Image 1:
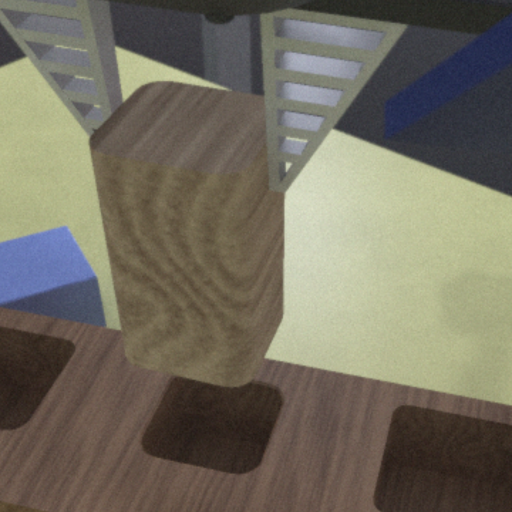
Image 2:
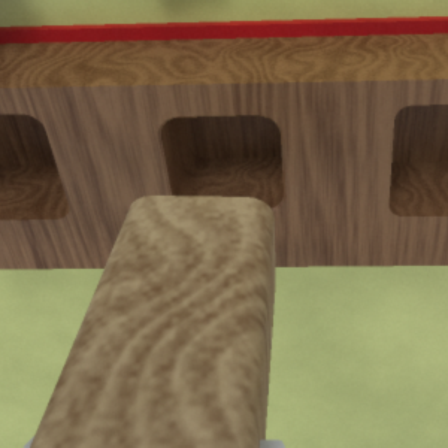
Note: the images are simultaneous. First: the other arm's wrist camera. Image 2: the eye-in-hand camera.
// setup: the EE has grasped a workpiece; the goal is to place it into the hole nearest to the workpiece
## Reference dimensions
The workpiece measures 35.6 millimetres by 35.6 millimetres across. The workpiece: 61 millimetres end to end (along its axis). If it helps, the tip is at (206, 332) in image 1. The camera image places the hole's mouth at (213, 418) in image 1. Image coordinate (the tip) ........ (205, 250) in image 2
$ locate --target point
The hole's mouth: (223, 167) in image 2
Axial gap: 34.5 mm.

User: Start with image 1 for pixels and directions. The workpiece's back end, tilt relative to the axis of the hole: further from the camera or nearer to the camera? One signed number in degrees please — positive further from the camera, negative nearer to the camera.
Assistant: 0.0
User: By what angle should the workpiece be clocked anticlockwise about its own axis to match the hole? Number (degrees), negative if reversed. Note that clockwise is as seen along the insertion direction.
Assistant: +2.1
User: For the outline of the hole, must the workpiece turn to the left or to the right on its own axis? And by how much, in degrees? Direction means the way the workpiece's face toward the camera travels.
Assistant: 2.1° right
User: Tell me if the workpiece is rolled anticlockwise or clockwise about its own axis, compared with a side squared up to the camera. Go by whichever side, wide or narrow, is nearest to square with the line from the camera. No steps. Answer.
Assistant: Clockwise
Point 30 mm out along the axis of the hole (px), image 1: (208, 344)
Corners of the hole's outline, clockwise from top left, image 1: (177, 366), (287, 388), (254, 476), (133, 451)
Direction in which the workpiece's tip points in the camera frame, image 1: [-0.03, 0.72, 0.70]
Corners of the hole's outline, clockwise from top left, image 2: (156, 118), (279, 116), (284, 210), (174, 212)
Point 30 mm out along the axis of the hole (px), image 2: (208, 237)
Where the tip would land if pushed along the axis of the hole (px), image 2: (223, 167)
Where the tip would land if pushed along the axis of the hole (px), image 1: (213, 418)
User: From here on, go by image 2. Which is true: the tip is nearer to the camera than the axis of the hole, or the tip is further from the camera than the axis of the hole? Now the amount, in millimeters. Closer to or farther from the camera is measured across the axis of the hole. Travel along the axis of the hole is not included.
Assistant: 0.2 mm further
